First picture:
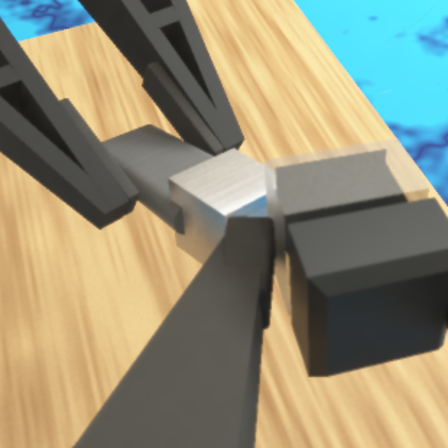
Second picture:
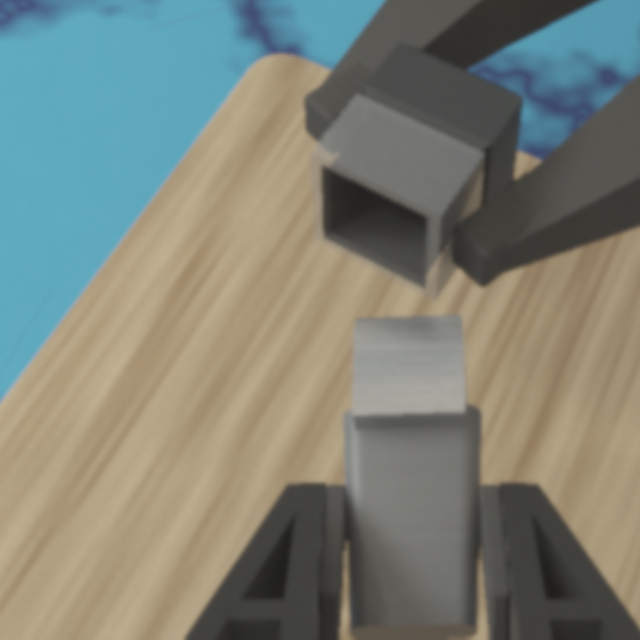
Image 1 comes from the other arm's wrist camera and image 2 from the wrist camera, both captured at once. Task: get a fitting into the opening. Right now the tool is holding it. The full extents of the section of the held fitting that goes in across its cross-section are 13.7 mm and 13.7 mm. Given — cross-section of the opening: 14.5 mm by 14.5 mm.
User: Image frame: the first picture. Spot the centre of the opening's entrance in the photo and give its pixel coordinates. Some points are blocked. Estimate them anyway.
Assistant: (331, 202)
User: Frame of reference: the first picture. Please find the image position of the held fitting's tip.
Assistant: (258, 231)
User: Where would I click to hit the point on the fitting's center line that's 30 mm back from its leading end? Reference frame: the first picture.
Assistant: (147, 159)
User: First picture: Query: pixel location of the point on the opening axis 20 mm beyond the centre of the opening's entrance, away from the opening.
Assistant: (296, 127)
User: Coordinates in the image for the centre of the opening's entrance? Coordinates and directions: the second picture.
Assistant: (374, 227)
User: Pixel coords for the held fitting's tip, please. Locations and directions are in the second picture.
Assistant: (411, 341)
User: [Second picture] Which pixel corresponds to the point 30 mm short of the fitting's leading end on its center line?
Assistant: (413, 570)
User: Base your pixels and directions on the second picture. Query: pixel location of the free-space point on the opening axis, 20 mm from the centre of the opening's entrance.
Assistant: (289, 342)
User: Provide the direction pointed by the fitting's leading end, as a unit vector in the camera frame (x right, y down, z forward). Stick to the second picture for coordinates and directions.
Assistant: [0.00, -0.76, 0.65]
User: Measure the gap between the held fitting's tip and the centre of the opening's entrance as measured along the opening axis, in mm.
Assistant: 6.9 mm
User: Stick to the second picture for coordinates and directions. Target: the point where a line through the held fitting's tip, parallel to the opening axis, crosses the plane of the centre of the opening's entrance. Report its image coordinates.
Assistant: (438, 302)
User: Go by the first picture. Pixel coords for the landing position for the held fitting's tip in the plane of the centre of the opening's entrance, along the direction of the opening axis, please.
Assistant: (267, 261)
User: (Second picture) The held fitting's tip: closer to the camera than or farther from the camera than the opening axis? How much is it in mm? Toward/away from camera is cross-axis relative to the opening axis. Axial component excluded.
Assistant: farther, 6.1 mm
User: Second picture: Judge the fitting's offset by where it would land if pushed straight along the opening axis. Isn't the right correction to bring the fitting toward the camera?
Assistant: Yes
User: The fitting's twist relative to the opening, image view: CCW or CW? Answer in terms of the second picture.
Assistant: CCW
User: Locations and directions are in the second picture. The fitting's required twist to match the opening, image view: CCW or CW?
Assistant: CW
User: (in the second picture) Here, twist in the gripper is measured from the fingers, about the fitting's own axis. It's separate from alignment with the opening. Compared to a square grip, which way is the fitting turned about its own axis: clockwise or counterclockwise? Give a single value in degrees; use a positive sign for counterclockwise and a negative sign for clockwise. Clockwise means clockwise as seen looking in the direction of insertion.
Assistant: +4
